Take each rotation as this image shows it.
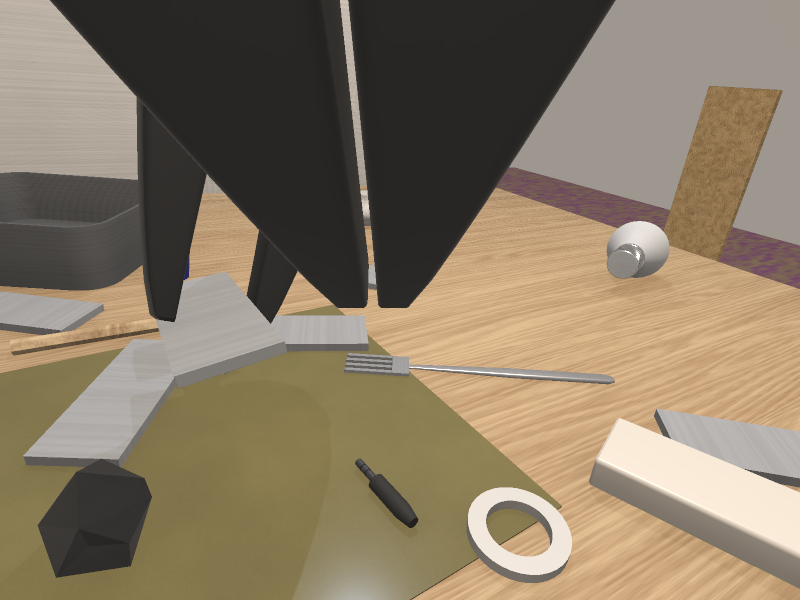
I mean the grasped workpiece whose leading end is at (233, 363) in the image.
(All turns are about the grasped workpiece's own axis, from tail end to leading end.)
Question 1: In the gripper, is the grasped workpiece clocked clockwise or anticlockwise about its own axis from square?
Anticlockwise
